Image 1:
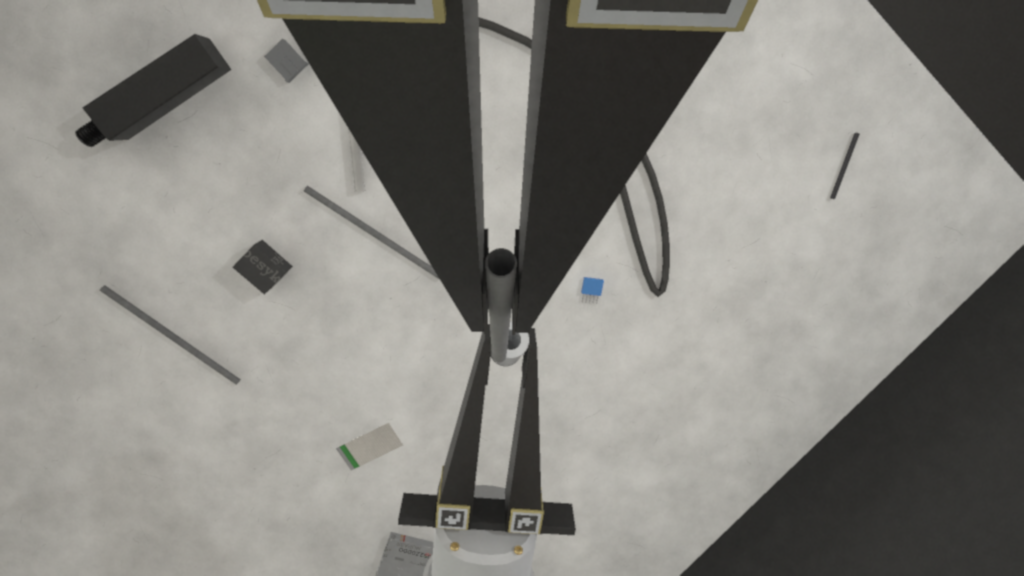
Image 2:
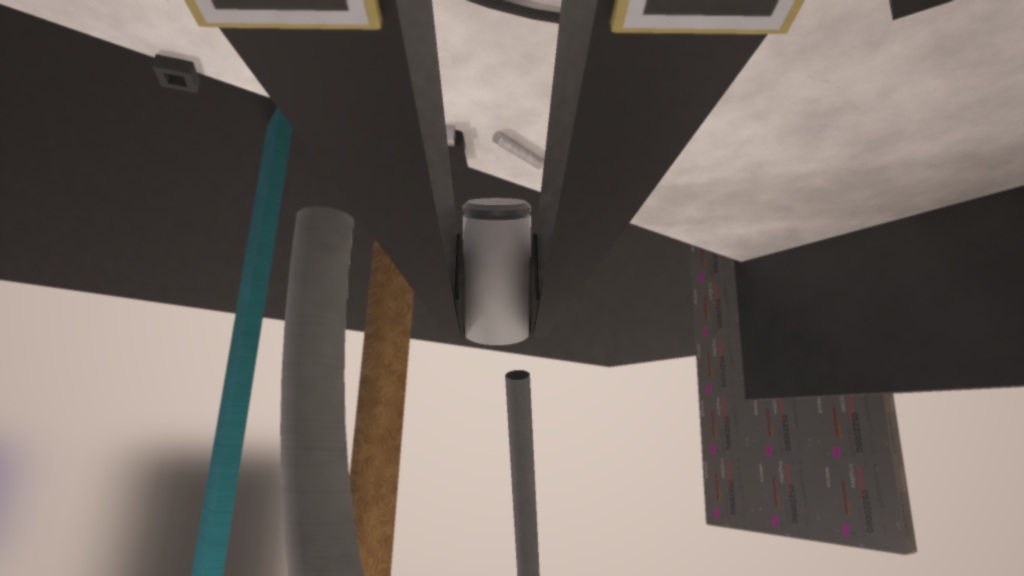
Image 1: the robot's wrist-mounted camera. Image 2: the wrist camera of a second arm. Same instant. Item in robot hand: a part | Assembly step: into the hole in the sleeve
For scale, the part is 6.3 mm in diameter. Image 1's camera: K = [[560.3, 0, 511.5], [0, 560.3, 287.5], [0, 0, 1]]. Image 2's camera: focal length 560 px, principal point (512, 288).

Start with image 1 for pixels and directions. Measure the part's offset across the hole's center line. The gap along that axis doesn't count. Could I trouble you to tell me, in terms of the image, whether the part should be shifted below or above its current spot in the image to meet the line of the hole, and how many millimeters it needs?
Above, 8 mm
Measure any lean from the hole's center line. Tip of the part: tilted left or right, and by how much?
Right by 3.5°
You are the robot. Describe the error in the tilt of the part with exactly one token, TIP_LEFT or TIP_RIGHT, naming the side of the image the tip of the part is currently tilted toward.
TIP_RIGHT
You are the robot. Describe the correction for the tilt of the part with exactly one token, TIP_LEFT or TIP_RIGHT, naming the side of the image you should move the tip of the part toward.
TIP_LEFT
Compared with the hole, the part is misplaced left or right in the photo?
Left
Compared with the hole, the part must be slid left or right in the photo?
Right
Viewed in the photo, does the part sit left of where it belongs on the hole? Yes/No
Yes
